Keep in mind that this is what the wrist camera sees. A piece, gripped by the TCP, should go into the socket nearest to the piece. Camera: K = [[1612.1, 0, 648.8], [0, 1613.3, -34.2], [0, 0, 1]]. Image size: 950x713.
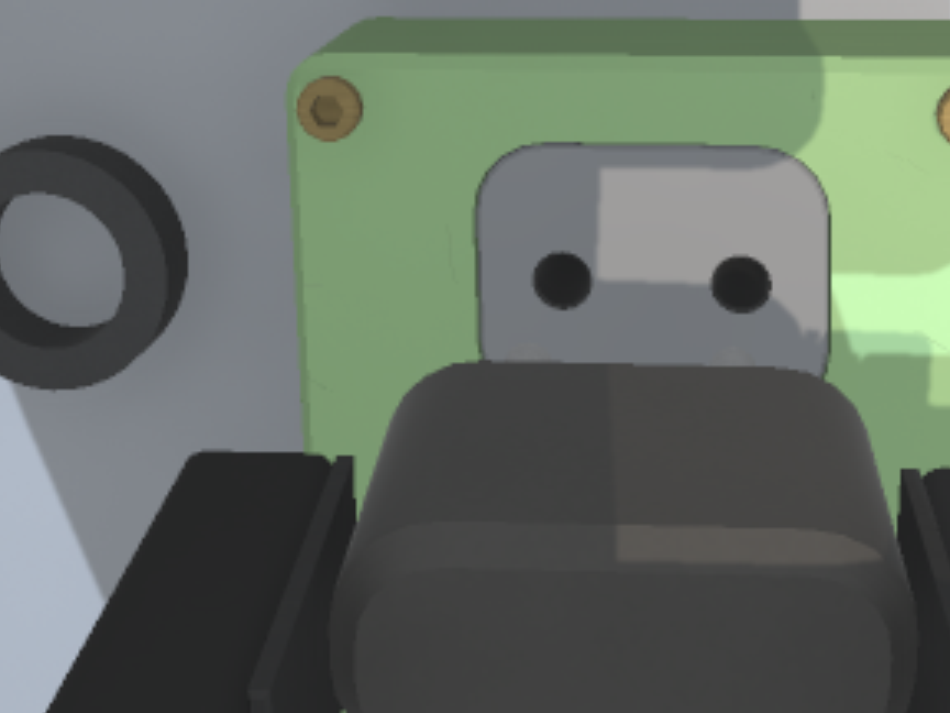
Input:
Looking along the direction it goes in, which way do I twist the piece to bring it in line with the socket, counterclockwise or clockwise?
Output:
Twist it 2.3° counterclockwise.
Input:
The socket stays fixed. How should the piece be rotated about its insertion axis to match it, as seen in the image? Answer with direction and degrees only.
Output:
counterclockwise 2.3 degrees
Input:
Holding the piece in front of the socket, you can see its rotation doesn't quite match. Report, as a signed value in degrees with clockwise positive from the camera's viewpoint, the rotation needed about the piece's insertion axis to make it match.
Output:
-2.3 degrees
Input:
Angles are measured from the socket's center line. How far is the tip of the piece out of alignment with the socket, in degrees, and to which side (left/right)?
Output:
5.9 degrees, left
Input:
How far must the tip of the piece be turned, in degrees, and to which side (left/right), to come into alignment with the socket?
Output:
5.9 degrees, right
